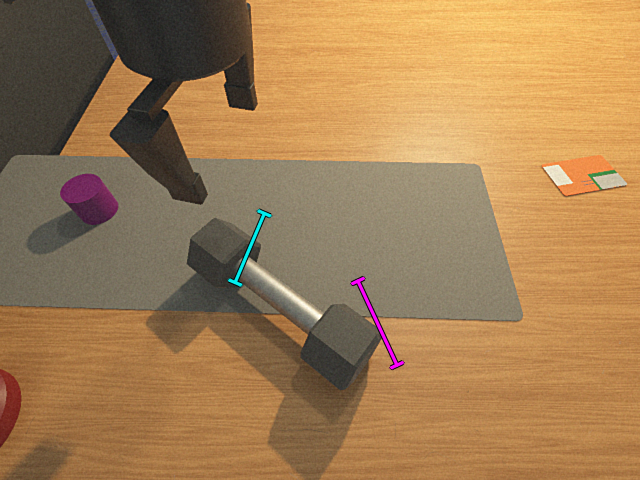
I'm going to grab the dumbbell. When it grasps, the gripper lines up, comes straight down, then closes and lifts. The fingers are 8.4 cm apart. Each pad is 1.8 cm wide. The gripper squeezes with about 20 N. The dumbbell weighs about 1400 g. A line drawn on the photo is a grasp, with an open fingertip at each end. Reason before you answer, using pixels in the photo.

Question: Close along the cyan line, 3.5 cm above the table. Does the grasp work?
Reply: Open fingertips: [235, 282] and [264, 213]
Way in: clear.
The fingers overlap it by 2.0 cm from their tips.
They meet a corner or a slope.
That's too steep for friction to hold.
Answer: No
